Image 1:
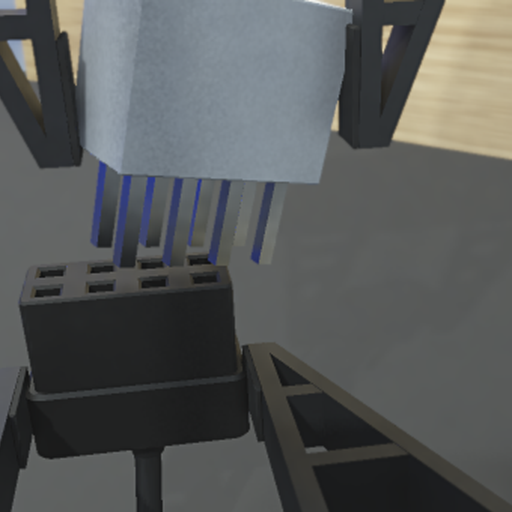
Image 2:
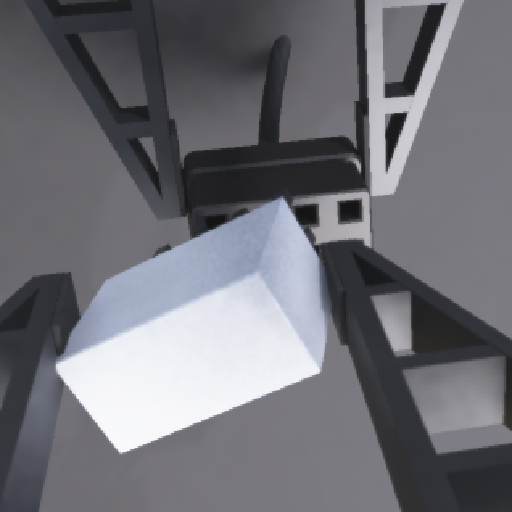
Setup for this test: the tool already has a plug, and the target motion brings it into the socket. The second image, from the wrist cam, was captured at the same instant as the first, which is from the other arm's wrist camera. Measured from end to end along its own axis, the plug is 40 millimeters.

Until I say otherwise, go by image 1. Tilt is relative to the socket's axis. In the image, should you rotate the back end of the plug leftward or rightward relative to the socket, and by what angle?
Leftward, 13°

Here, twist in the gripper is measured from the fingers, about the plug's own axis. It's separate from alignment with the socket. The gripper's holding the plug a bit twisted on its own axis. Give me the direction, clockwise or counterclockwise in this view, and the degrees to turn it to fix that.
Clockwise, 25°

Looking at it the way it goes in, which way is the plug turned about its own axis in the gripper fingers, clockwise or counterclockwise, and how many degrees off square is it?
25° counterclockwise

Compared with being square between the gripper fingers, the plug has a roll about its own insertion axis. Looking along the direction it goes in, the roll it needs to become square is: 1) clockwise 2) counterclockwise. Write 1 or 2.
1

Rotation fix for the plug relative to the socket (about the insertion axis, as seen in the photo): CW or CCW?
CW

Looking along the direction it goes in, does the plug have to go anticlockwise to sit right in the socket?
No

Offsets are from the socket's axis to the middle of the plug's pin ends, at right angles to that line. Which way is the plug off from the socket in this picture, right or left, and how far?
Right, 9.0 mm

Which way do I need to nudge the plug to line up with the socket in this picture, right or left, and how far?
Left, 9.0 mm

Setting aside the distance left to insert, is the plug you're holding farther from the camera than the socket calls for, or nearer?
Nearer

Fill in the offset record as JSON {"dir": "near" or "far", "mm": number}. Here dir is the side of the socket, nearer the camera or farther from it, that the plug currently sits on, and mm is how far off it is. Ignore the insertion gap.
{"dir": "near", "mm": 1.9}

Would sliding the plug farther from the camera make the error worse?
No
